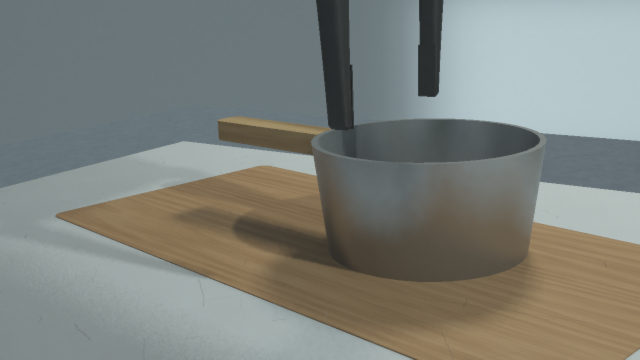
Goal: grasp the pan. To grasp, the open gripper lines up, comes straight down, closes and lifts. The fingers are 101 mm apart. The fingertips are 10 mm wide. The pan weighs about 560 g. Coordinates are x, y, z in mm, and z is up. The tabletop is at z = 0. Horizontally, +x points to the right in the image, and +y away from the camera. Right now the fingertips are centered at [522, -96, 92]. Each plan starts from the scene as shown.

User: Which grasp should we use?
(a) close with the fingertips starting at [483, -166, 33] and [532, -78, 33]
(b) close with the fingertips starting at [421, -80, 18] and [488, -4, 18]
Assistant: (a)

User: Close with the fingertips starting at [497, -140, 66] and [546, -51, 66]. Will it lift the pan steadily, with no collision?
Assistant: No

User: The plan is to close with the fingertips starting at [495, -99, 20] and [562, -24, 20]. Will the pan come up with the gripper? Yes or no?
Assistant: Yes
